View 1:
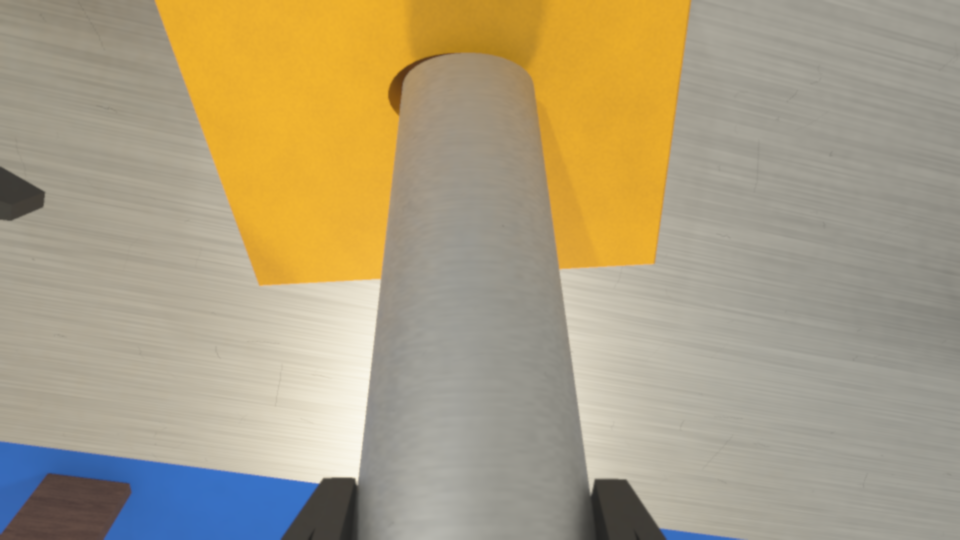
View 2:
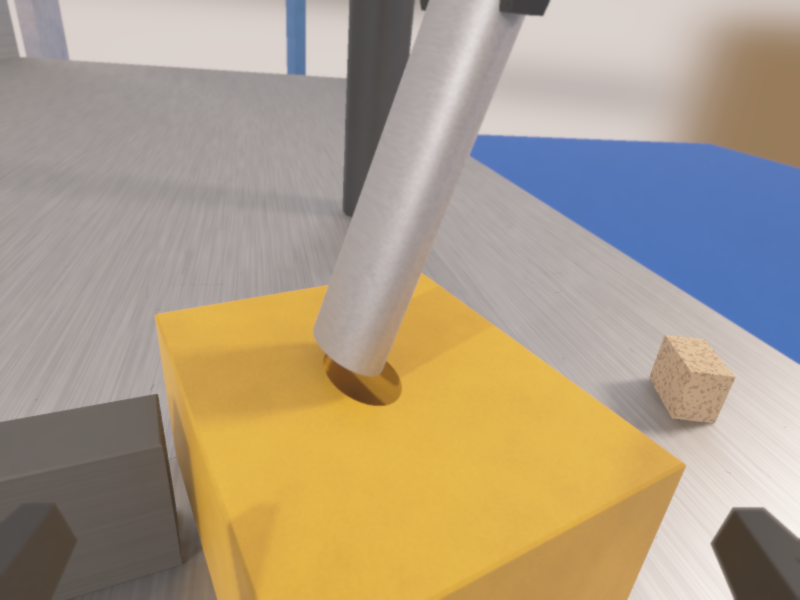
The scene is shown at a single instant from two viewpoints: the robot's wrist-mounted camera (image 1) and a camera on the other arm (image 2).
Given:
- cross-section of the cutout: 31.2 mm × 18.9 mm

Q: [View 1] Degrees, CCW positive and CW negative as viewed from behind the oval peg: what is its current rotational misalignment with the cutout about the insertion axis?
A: -4°
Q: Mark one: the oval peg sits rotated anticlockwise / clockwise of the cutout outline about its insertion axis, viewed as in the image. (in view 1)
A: clockwise
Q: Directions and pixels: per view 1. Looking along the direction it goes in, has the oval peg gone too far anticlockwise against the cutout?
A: No
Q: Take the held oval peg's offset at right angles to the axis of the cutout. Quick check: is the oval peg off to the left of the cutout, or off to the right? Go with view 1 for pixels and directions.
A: It's off to the right.
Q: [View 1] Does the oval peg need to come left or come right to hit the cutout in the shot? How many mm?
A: Left, 4.0 mm
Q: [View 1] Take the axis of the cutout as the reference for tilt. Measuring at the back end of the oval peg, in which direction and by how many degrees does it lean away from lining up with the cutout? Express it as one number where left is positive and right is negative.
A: -4°
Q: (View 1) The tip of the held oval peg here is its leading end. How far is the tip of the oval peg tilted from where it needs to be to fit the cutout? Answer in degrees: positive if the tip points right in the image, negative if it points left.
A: -4°
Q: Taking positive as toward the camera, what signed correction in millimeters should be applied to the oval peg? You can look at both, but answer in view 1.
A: -3.4 mm
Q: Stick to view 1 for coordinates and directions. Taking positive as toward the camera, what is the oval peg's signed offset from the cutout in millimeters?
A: +3.4 mm
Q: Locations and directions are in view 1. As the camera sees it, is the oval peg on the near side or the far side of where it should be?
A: the near side
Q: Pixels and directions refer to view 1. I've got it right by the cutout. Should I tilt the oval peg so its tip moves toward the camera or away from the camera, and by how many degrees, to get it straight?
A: Tip away from the camera, 19°
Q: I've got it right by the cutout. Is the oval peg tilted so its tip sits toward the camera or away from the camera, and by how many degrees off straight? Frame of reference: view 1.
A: Tip toward the camera, 19°
